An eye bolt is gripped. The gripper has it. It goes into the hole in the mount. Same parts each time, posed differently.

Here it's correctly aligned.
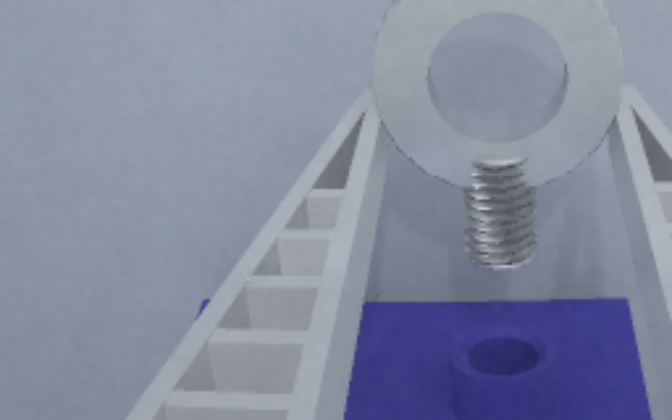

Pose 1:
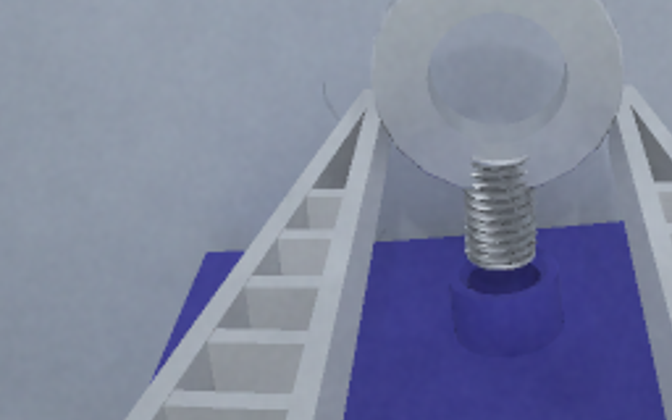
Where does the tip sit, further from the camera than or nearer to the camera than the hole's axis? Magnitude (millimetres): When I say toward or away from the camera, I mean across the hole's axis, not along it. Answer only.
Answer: nearer, 1.5 mm
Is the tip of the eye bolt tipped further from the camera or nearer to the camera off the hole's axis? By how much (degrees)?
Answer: 0°
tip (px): [500, 254]
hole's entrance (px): [503, 271]
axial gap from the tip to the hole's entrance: 3.1 mm

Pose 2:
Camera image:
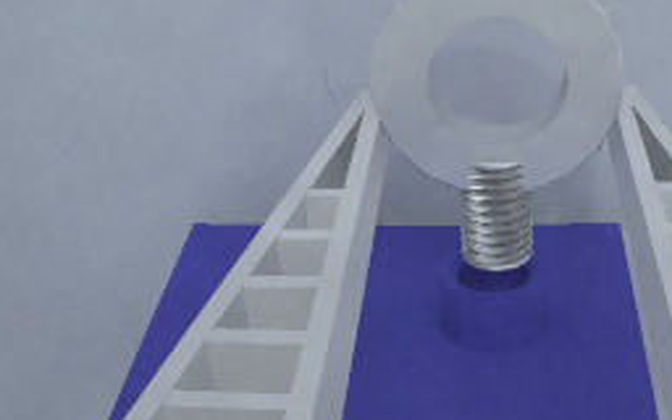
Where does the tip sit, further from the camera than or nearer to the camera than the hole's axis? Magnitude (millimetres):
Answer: nearer, 2.8 mm
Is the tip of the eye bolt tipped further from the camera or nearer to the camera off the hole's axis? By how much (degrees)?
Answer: 0°
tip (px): [496, 253]
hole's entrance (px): [493, 268]
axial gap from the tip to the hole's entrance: 3.7 mm

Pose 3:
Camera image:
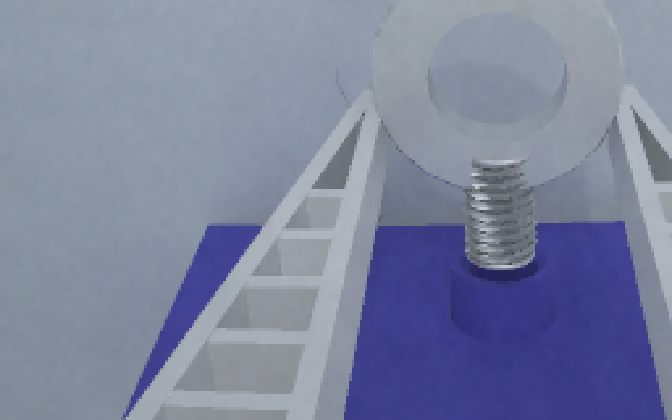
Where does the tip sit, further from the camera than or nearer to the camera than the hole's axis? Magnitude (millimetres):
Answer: nearer, 6.8 mm
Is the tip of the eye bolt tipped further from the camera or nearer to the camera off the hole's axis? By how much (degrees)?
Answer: 0°
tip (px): [500, 254]
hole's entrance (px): [503, 259]
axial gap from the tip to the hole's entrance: 4.7 mm

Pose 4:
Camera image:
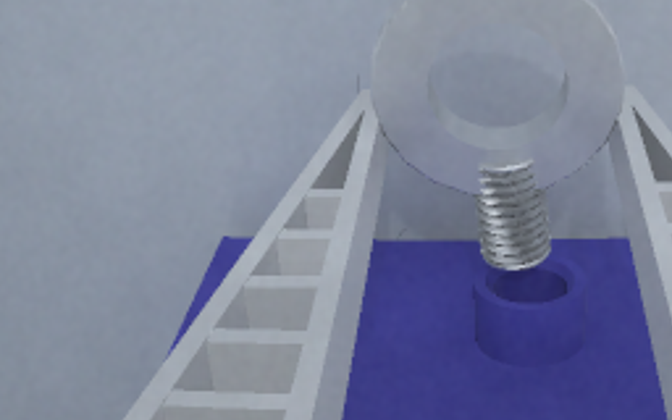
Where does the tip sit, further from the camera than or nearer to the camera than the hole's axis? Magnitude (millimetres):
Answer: further, 1.4 mm
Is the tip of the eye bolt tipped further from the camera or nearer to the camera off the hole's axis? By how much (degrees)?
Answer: further, 5°
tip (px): [516, 251]
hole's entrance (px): [530, 279]
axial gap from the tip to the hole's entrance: 2.8 mm

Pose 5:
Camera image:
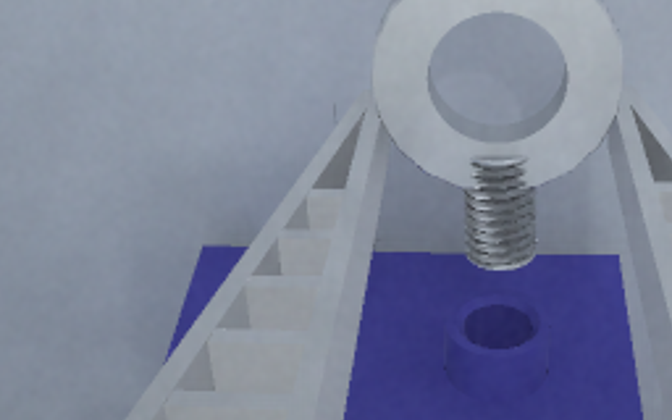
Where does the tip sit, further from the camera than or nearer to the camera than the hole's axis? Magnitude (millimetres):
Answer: nearer, 3.2 mm
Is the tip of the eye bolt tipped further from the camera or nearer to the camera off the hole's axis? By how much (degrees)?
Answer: nearer, 8°
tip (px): [500, 254]
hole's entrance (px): [498, 321]
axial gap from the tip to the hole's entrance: 12.7 mm

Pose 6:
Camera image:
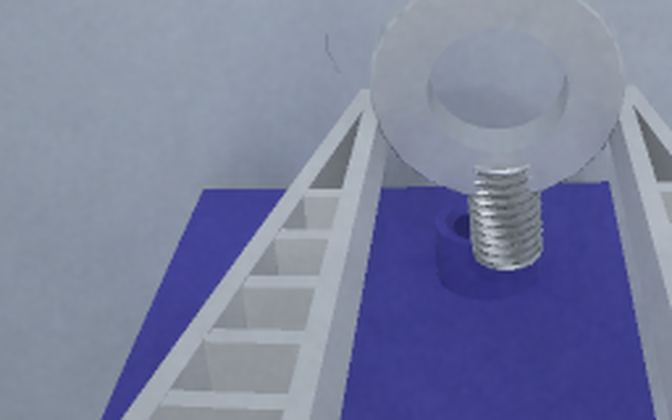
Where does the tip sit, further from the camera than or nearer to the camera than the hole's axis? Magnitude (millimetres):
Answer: nearer, 11.0 mm
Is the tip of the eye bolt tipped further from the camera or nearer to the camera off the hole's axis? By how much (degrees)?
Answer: further, 5°
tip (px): [507, 251]
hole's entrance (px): [486, 219]
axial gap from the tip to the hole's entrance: 2.1 mm

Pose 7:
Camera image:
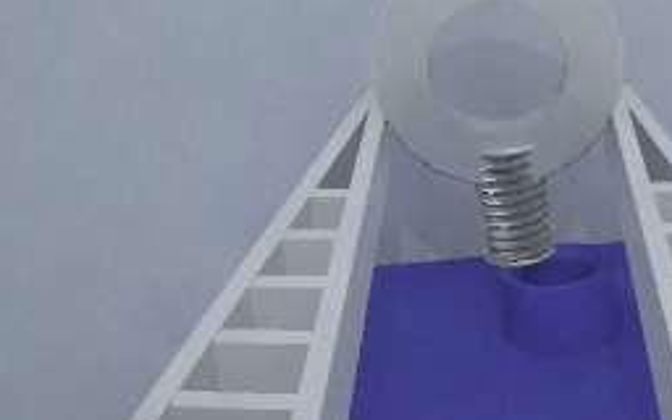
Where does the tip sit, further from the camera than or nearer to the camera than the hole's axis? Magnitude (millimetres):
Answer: further, 4.1 mm
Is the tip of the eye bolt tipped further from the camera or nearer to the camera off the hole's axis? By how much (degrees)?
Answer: 0°
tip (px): [519, 253]
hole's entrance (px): [557, 266]
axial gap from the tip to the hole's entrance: 0.1 mm
